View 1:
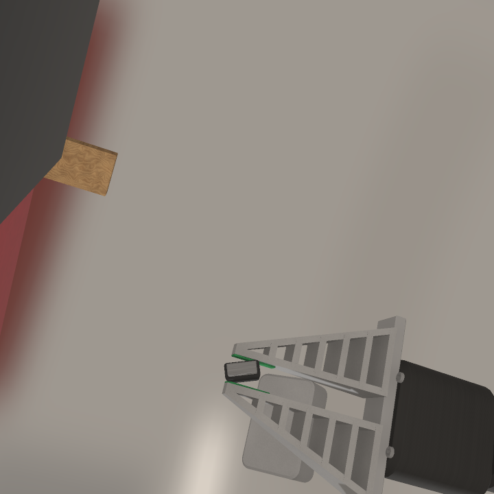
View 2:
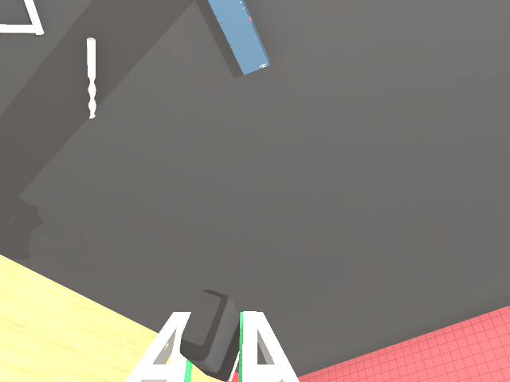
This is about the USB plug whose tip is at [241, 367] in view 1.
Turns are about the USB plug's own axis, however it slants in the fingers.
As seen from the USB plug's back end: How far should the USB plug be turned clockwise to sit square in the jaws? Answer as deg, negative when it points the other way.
-20
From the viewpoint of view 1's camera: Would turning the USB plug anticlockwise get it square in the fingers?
no
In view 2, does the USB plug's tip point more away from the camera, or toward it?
away
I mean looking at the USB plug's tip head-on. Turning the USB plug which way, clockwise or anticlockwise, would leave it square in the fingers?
clockwise
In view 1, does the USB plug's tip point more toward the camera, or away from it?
toward
